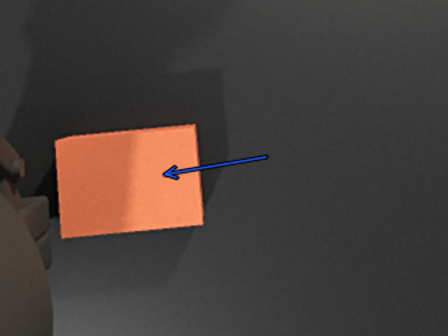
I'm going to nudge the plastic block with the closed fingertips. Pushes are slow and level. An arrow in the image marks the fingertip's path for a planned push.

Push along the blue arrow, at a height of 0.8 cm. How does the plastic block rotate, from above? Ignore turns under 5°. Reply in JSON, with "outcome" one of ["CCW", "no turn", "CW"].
{"outcome": "no turn"}

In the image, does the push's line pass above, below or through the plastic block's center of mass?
Through it

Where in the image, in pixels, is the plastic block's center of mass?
[132, 177]

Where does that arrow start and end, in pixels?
From [266, 156] to [165, 174]
